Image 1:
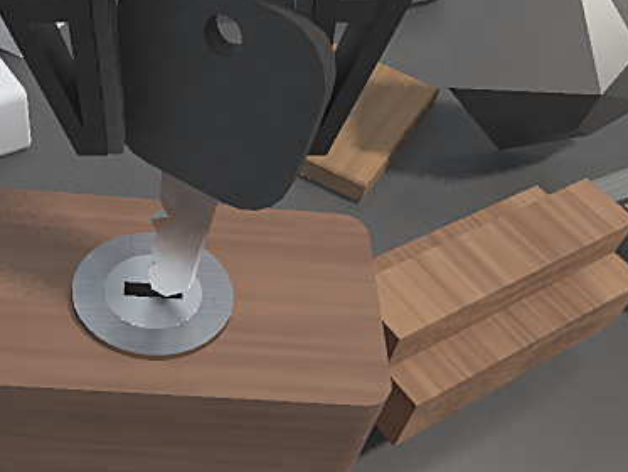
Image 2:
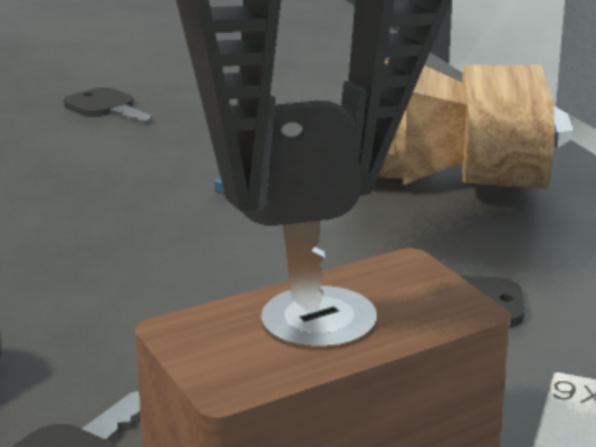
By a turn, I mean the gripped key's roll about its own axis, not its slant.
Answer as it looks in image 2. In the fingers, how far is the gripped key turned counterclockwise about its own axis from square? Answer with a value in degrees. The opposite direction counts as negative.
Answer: -26.9

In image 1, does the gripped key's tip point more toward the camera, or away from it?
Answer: Away

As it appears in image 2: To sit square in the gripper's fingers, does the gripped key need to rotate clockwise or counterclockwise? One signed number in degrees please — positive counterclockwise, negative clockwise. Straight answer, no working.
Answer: 26.9
